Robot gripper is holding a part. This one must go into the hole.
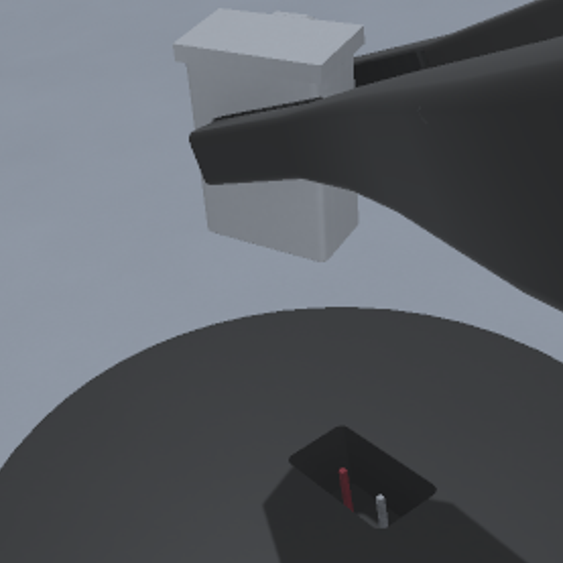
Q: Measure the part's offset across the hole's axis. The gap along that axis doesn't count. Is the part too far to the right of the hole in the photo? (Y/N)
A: N
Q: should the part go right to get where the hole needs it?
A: yes
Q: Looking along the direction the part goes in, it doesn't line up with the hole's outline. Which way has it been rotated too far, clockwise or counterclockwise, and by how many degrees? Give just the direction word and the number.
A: counterclockwise 21
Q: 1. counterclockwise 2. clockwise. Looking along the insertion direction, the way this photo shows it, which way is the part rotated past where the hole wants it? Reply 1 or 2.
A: 1
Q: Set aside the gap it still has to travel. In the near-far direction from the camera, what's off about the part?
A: It's too far from the camera.
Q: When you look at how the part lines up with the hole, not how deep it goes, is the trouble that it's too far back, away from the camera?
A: Yes
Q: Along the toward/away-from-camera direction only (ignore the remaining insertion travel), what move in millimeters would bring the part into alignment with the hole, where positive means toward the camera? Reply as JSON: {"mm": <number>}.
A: {"mm": 11.4}
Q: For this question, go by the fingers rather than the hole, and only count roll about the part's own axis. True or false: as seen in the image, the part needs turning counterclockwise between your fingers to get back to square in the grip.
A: False
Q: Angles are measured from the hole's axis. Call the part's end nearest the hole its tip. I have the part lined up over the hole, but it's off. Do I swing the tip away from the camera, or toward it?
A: Toward the camera.
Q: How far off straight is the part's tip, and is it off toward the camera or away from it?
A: 6°, away from the camera
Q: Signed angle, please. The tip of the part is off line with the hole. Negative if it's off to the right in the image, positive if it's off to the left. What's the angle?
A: 4°
